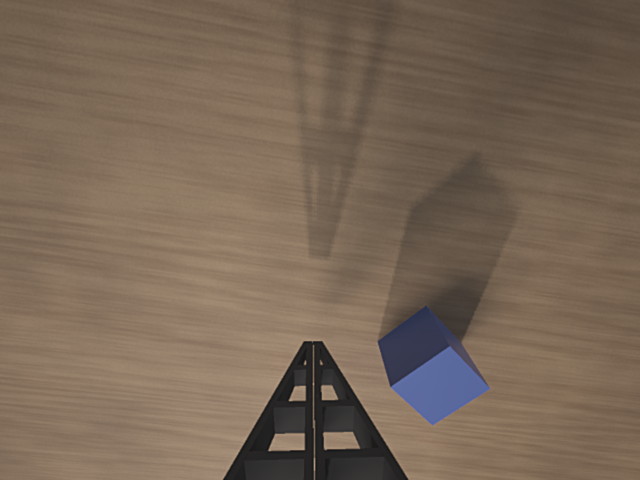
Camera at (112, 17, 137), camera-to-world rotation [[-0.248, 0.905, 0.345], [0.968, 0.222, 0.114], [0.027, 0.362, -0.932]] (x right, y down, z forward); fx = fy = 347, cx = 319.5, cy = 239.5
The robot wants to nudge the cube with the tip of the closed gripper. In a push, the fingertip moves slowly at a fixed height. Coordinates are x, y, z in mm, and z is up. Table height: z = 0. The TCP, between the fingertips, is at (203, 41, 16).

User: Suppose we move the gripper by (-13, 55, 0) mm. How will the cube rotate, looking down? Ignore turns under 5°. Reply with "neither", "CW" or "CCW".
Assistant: CW
